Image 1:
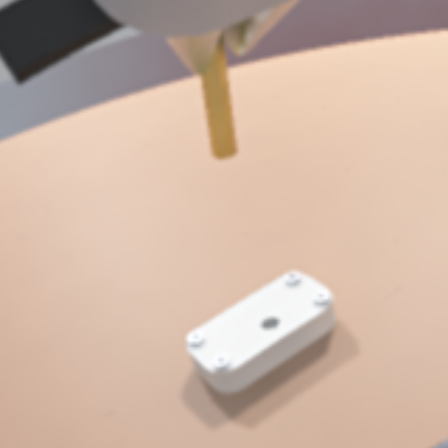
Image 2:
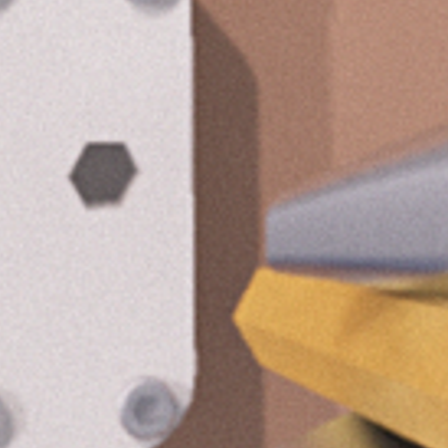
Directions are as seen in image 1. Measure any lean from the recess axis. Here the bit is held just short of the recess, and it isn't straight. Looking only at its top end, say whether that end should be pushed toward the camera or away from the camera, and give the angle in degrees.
Toward the camera, 2°
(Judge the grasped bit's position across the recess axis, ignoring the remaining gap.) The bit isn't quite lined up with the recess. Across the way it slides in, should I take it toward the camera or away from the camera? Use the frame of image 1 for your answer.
away
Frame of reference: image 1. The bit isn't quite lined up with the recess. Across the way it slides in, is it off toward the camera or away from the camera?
toward
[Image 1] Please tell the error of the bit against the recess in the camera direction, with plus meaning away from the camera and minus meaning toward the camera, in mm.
-7.4 mm
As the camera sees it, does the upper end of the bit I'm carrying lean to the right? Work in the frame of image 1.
Yes
